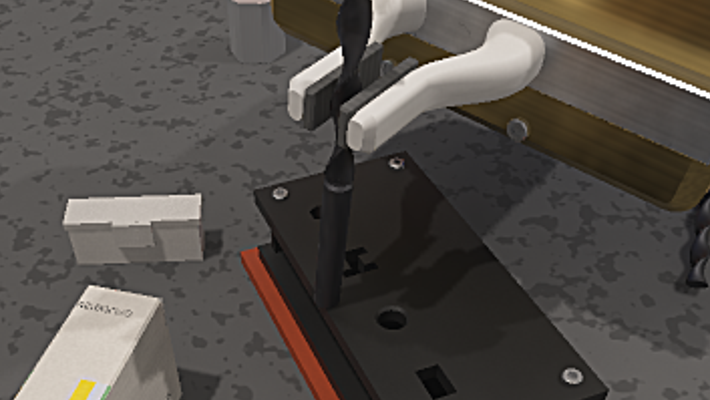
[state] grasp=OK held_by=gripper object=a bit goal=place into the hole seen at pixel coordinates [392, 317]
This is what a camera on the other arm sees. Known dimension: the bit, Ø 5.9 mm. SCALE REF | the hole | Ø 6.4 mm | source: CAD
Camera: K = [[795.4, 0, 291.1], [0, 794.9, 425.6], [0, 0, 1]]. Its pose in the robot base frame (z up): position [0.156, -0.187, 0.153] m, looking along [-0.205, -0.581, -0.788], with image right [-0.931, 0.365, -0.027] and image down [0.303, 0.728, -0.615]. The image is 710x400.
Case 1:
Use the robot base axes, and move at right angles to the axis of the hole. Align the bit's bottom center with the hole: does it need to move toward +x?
No

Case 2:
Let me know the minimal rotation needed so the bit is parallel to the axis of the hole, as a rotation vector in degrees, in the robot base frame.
[4, 2, 0]

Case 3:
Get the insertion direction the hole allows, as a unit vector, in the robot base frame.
[0.00, 0.00, -1.00]

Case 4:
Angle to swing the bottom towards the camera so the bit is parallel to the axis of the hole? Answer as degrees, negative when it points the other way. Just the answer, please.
2.4

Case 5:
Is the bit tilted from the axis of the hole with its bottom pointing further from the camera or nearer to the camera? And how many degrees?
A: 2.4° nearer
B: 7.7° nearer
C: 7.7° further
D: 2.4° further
D

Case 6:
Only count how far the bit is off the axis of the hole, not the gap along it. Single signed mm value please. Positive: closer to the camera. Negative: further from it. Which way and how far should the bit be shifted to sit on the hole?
4.3

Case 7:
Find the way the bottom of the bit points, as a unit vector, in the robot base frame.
[0.04, -0.07, -1.00]

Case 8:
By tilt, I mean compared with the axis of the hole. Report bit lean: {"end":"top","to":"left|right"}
{"end":"top","to":"right"}

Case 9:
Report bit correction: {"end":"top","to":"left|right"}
{"end":"top","to":"left"}

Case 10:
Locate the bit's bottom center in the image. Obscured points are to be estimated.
(326, 300)

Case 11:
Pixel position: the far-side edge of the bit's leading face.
(327, 293)

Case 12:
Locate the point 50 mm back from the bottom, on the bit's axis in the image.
(346, 103)

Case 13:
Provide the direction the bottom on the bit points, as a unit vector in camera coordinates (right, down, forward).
[-0.03, 0.58, 0.82]

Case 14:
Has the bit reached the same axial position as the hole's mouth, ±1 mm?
Yes

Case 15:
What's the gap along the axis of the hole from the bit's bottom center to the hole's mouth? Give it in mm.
0.3 mm

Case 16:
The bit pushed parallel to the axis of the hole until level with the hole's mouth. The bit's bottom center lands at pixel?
(326, 301)

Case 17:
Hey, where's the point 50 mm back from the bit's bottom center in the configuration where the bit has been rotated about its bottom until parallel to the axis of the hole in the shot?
(328, 95)

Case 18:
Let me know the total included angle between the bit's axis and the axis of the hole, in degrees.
4.4°
